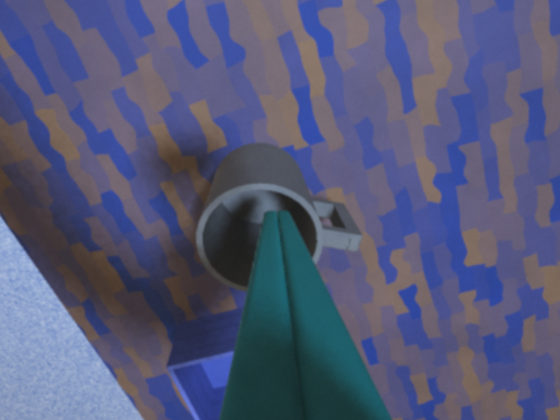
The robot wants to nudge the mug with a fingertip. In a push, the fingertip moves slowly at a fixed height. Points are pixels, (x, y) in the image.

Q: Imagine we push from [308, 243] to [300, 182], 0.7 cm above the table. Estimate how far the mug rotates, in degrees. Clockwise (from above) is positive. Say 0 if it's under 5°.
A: -31
